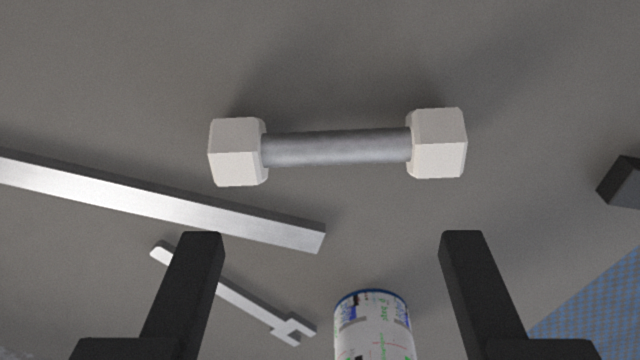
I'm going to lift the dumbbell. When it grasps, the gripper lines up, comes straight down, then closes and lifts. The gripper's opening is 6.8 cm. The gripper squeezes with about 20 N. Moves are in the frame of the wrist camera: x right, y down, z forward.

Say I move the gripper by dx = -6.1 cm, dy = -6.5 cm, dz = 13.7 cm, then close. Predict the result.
The fingers miss it, and close on air.

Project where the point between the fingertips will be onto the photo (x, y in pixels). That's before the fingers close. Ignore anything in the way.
(230, 110)

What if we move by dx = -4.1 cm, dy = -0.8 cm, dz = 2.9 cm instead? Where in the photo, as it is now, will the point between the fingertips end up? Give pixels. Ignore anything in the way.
(223, 211)
